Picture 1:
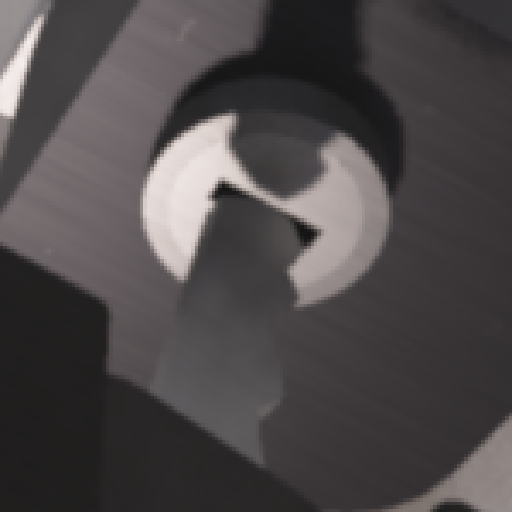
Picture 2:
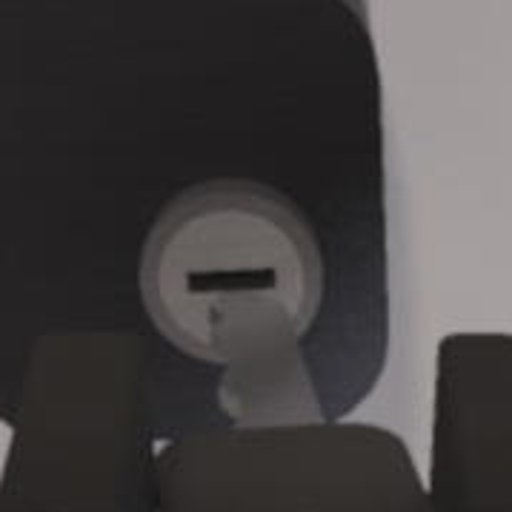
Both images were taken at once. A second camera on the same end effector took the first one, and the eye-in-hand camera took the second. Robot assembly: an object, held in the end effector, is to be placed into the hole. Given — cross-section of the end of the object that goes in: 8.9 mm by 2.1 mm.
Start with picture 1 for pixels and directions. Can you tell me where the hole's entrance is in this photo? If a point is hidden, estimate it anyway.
(265,214)
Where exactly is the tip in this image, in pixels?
(267,218)
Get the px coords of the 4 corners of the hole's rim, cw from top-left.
(221,177), (323,230), (307,250), (205,198)
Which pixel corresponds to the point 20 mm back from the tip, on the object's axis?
(230,364)
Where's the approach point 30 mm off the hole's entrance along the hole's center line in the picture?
(243,492)
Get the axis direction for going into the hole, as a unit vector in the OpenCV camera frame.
[0.12, -0.63, 0.76]
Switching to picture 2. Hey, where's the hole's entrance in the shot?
(231,280)
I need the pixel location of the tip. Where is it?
(236,300)
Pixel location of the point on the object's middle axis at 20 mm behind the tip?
(260,388)
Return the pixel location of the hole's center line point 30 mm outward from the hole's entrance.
(219,397)
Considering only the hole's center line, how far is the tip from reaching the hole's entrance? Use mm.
2.4 mm
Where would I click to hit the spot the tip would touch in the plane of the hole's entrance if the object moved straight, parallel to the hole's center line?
(236,292)
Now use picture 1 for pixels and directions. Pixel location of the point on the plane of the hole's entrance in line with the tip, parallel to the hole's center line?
(268,200)
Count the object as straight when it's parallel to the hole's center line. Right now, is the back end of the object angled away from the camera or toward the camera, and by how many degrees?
Toward the camera, 7 degrees
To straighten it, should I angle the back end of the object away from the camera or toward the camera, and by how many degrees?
Away from the camera, 7 degrees
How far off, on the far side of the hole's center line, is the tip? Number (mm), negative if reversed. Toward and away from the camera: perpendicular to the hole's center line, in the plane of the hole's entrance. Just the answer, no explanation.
-1.4
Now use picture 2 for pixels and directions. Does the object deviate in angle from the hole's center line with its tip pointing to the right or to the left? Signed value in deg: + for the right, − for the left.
-8
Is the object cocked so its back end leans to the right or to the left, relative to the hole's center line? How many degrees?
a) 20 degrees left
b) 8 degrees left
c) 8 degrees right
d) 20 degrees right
c
